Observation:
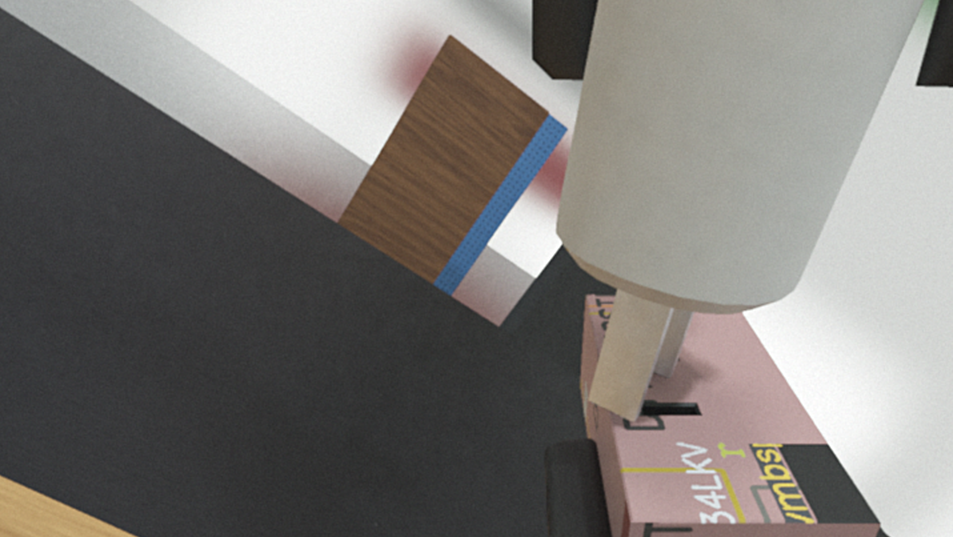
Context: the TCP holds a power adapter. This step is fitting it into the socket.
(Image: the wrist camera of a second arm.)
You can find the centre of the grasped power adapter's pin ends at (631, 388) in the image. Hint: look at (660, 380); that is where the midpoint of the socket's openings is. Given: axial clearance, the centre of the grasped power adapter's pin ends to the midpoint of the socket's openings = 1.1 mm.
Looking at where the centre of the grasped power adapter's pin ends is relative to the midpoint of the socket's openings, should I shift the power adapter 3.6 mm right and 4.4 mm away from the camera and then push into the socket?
No. Swing the power adapter's back end 9° left and 3° towards the camera, pivoting on its tip. Twist it 32° counterclockwise, as seen from its back end. Then make that move, and push it straight in.

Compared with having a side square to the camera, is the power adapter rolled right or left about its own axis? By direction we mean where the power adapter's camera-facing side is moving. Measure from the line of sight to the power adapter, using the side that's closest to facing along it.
left

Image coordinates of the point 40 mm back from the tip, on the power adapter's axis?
(735, 55)

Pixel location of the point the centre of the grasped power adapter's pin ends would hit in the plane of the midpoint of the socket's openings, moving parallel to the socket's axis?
(631, 395)
